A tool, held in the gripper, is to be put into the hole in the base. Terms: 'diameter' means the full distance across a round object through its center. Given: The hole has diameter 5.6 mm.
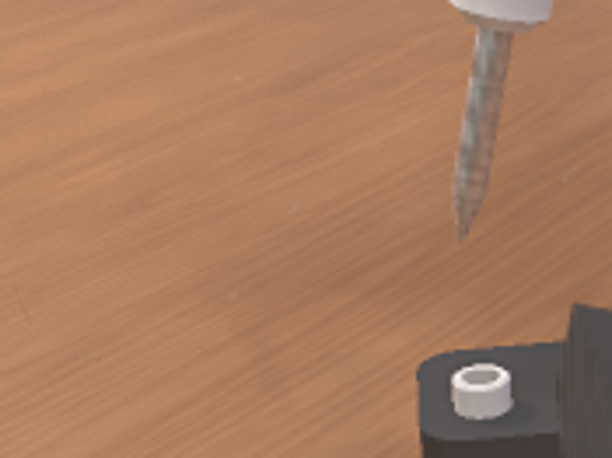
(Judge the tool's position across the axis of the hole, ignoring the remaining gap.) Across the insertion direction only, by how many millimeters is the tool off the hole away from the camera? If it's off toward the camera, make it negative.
+4.1 mm
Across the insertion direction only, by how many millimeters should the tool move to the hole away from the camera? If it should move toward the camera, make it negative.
-4.1 mm
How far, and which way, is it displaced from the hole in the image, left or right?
1.4 mm left
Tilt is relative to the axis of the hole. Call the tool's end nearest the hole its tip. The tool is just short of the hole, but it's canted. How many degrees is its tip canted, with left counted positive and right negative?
+14°
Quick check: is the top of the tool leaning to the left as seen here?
No.
